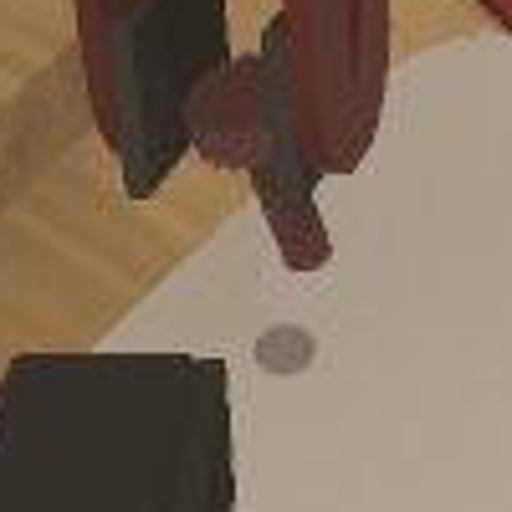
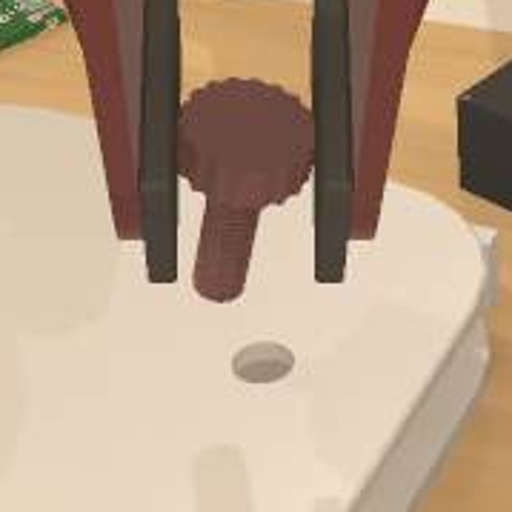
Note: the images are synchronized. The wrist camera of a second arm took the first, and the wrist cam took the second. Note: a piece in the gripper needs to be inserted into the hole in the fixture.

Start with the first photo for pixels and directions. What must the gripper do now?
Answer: Swing the piece's back end 9° right and 14° towards the camera, pivoting on its tip. Move the piece 3.9 mm left and 1.7 mm towards the camera. Then guide it straight in.
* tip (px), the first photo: (308, 256)
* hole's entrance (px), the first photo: (285, 349)
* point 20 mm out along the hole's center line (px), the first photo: (262, 229)
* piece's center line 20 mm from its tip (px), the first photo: (244, 94)
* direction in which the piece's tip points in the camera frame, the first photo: [0.24, 0.70, 0.67]
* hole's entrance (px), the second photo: (262, 362)
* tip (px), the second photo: (218, 284)
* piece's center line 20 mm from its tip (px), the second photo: (248, 126)
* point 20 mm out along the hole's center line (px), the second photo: (241, 196)
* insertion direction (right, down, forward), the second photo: [0.10, 0.81, 0.58]
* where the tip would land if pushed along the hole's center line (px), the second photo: (232, 385)
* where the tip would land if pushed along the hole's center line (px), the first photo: (321, 329)
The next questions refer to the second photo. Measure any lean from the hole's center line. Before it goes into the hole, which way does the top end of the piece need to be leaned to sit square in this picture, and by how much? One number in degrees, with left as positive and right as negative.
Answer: 13°
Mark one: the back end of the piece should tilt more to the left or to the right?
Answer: left
